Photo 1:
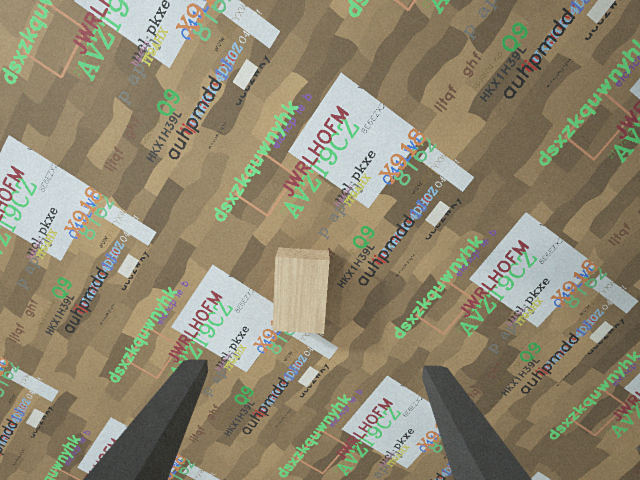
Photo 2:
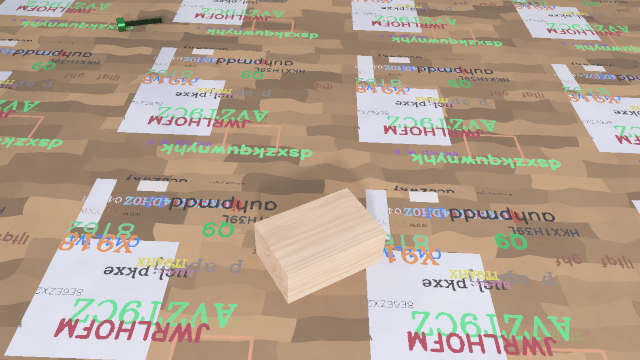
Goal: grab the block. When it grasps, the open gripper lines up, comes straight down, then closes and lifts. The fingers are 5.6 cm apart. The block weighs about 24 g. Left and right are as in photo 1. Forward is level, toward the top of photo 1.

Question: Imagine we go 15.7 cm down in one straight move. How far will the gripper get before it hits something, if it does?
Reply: All the way
